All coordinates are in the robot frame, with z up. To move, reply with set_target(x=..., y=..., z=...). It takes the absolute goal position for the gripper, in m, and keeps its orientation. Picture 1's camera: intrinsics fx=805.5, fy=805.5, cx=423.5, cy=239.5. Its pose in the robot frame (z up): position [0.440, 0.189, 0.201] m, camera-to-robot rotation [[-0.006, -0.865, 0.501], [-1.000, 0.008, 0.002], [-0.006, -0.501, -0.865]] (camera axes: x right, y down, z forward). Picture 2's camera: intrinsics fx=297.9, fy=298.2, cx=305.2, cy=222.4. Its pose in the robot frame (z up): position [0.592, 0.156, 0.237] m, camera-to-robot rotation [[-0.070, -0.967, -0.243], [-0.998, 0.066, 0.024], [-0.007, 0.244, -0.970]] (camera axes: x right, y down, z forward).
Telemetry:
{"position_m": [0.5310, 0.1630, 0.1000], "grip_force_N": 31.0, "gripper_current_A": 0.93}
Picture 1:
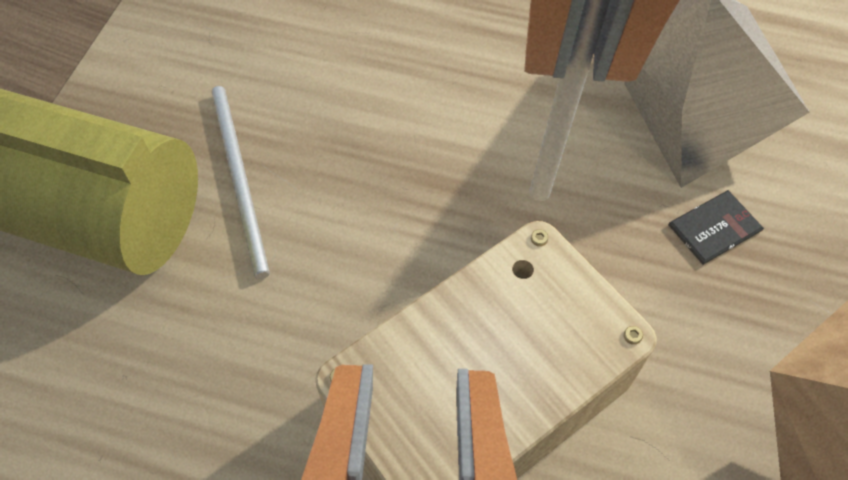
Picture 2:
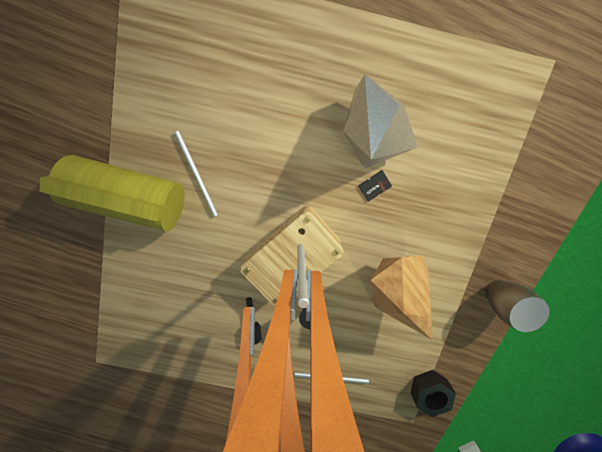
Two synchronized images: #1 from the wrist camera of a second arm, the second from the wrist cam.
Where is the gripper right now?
[0.5310, 0.1630, 0.1000]
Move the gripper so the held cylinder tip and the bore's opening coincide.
set_target(x=0.5313, y=0.1630, z=0.0657)
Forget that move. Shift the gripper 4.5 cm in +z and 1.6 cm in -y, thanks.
set_target(x=0.5310, y=0.1470, z=0.1450)
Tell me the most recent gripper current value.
0.93 A
